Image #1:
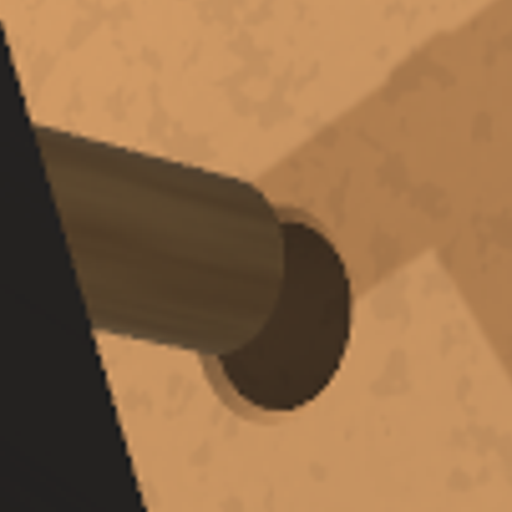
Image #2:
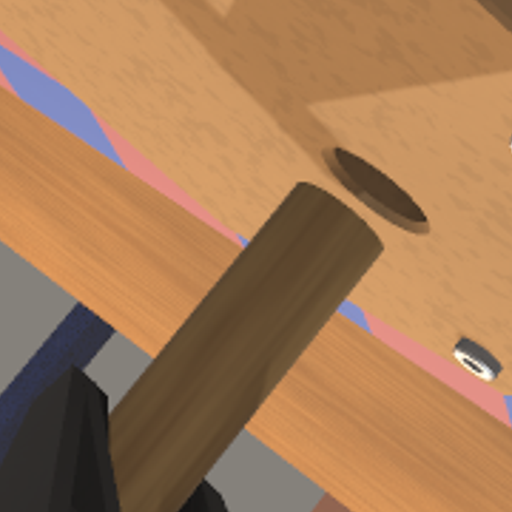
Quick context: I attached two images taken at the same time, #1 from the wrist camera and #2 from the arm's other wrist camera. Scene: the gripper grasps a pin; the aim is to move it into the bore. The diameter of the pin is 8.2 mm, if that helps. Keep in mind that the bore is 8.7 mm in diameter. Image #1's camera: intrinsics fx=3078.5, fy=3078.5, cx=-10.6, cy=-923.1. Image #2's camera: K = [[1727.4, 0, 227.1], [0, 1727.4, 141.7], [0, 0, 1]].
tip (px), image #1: (219, 264)
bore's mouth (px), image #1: (273, 313)
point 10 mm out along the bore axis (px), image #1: (136, 281)
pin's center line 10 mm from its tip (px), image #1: (80, 230)
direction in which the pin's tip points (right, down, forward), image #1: [0.69, 0.39, 0.60]
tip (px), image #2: (339, 217)
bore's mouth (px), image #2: (375, 190)
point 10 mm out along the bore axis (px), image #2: (292, 294)
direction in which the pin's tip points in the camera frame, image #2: [0.62, -0.75, 0.24]
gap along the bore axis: 3 mm
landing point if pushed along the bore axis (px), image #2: (362, 189)
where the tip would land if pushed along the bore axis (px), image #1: (255, 273)

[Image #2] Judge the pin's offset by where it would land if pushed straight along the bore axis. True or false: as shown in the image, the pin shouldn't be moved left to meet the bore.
True

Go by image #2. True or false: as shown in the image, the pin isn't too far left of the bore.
False

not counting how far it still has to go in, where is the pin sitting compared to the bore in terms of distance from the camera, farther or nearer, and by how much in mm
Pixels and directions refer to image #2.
farther, 2 mm

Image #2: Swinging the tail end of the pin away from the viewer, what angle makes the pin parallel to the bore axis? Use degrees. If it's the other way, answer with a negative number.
0
